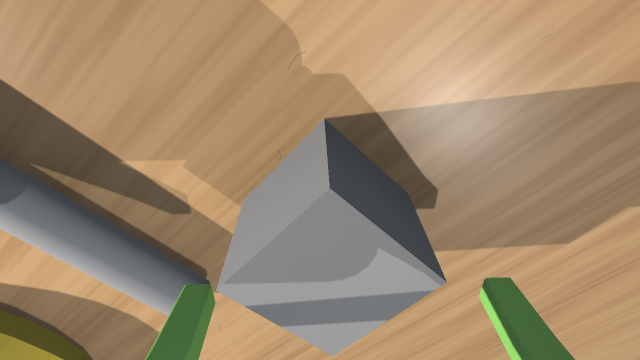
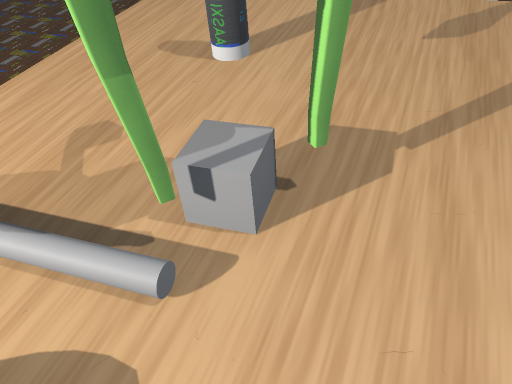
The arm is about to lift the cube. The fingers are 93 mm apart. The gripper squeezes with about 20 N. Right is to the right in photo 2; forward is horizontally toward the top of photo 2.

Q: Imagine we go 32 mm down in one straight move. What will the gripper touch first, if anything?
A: Nothing
